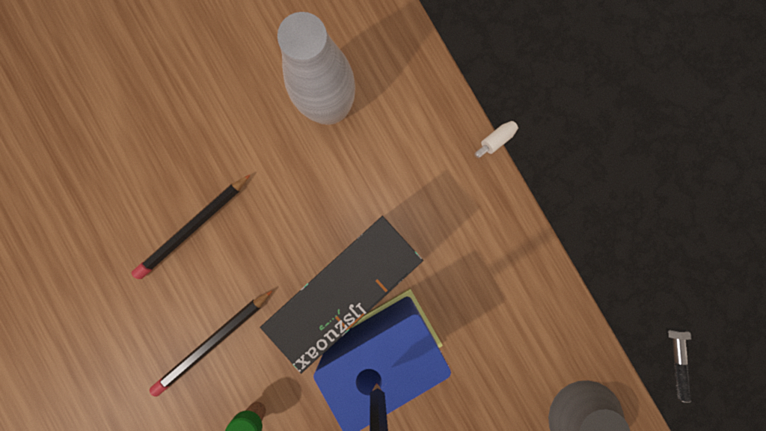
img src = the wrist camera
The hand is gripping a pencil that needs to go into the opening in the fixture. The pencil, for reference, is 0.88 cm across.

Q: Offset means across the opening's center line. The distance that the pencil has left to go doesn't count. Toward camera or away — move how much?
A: 3 mm away from the camera.
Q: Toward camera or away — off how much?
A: 3 mm toward the camera.
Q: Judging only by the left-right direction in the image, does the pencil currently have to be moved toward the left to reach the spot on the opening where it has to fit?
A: Yes
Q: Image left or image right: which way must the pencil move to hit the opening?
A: Image left
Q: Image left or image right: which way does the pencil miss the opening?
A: Image right
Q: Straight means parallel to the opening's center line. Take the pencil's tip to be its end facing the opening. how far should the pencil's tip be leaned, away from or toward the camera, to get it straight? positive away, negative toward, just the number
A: -2°
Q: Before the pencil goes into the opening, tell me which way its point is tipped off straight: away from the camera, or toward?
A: Away
